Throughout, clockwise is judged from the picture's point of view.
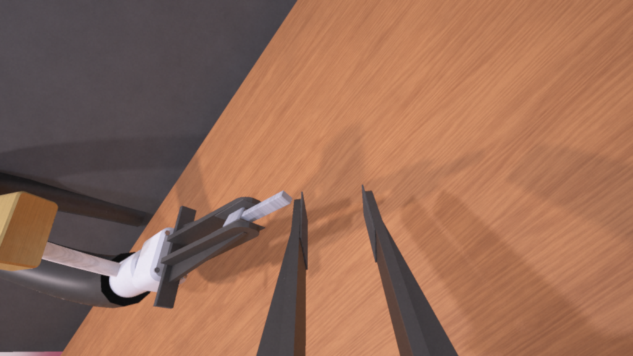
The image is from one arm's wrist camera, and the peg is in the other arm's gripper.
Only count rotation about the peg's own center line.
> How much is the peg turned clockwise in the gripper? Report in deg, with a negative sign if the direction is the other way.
18
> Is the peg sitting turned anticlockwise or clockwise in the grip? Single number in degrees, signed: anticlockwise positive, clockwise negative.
-18
